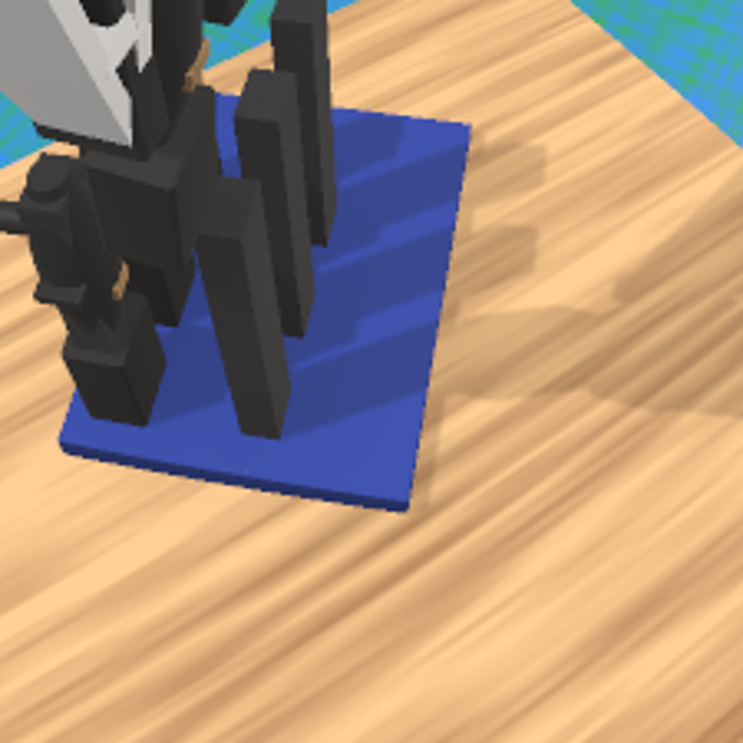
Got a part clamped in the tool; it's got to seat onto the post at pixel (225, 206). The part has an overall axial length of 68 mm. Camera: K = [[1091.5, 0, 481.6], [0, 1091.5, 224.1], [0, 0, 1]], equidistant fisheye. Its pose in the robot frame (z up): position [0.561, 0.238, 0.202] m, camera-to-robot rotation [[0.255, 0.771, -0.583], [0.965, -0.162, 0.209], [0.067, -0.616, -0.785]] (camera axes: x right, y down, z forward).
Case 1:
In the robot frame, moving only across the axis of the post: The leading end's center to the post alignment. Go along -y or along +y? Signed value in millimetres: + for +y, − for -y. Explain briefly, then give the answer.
Move right ≈ 9.9 mm, along [-0.07, 1.00, 0.00]
Move to the far side ≈ 2.2 mm, along [-1.00, -0.07, 0.00]
y: 9.9 × 1.0 + 2.2 × -0.07 = 9.7 mm
Answer: +9.7
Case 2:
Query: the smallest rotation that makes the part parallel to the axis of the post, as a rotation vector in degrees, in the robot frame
[5, -10, 0]
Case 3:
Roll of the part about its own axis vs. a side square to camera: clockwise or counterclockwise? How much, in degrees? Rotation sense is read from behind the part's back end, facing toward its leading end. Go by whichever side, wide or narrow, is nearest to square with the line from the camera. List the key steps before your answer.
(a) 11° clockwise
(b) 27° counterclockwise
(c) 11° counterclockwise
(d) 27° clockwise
Across its leading end, its midline runs from [122, 204] to [202, 228]
Square to the camera, that would run from [119, 222] to [204, 210]
So it's rolled about 27° clockwise
Answer: d
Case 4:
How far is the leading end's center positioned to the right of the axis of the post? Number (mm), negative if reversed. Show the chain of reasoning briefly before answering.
Leading end at [161, 216], post at [225, 206]
Gap along the axis ≈ 3.7 mm
Pushed straight on, it lands at [165, 231]
Its miss has a component of 64.1 px left
Scale that way ≈ 6.5 px/mm
Offset = 64.1 / 6.5 = 9.9 mm
Answer: -9.9
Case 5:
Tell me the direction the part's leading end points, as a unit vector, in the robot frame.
[-0.18, -0.08, -0.98]
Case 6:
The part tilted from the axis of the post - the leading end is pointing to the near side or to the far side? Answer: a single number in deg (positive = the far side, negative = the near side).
+11
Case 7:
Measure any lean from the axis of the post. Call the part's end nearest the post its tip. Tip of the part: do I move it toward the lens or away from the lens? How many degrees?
Toward the lens, 11°
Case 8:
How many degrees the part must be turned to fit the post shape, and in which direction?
4° counterclockwise
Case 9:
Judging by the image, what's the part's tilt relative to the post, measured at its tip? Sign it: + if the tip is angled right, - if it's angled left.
-4°
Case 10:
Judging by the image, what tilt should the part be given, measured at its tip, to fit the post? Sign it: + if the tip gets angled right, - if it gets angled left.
4°
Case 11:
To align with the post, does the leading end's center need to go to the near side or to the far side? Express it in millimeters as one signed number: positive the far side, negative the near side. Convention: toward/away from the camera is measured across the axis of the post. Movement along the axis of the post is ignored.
+2.2
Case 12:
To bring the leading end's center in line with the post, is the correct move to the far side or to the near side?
far side
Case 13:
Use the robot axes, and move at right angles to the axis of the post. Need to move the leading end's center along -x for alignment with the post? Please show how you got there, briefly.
Move right ≈ 9.9 mm, along [-0.07, 1.00, 0.00]
Move to the far side ≈ 2.2 mm, along [-1.00, -0.07, 0.00]
x: 9.9 × -0.07 + 2.2 × -1.0 = -2.9 mm
Answer: yes
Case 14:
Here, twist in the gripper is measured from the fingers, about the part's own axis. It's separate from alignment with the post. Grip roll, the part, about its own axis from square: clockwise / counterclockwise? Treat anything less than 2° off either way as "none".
counterclockwise
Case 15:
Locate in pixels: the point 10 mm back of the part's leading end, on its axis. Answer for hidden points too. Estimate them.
[157, 181]
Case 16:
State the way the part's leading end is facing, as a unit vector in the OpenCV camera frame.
[-0.19, 0.48, 0.86]
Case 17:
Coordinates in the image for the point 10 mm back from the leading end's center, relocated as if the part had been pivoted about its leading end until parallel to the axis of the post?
[150, 172]
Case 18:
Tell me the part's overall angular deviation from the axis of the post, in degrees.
11
